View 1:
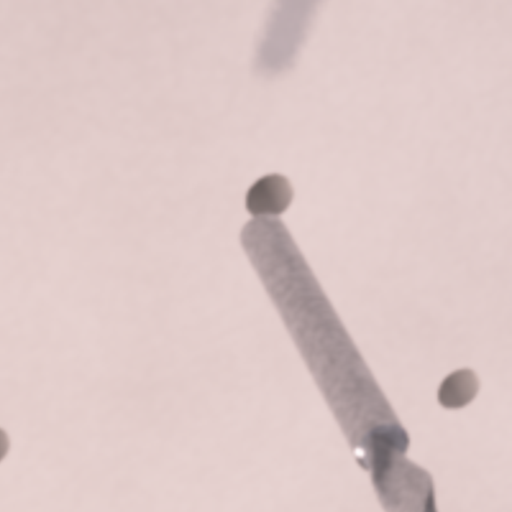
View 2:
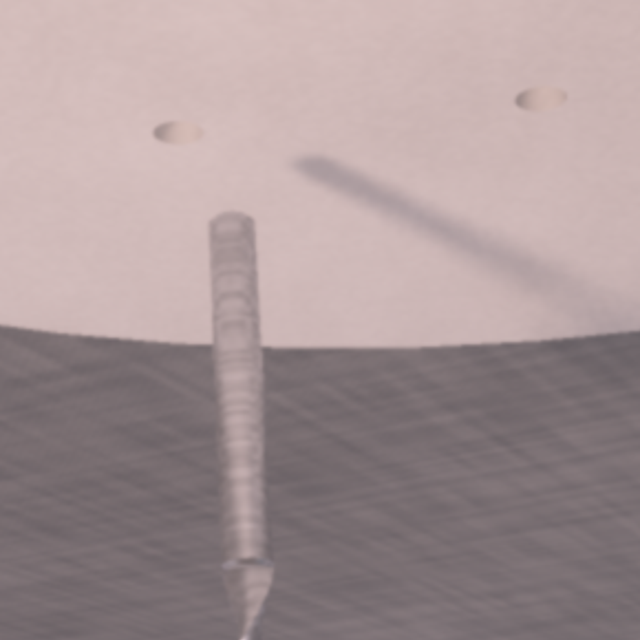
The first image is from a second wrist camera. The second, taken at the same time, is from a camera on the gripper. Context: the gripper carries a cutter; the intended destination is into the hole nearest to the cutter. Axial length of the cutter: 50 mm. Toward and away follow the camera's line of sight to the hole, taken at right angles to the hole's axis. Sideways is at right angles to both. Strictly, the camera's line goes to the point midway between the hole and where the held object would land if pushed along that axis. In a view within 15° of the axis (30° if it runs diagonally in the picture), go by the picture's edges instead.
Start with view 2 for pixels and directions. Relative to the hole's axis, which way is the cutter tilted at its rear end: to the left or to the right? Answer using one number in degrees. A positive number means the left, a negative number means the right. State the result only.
-2
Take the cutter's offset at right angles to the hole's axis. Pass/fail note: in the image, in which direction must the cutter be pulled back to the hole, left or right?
Left
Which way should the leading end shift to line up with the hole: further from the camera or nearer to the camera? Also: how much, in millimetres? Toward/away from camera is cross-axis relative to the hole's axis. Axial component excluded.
Further, 1.7 mm
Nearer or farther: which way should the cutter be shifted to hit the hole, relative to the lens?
Farther
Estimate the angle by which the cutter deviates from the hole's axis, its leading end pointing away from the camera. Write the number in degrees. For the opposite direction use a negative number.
1
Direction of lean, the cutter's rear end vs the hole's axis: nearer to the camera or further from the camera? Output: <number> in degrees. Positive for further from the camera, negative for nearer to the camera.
-1
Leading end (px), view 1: [261, 232]
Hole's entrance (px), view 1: [269, 196]
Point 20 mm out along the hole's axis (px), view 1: [380, 370]
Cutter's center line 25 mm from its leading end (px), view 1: [399, 478]
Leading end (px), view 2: [231, 219]
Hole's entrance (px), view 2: [178, 133]
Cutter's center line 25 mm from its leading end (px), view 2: [249, 610]
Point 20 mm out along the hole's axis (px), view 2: [178, 419]
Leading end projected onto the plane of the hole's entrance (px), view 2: [229, 121]
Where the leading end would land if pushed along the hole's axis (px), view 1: [226, 174]
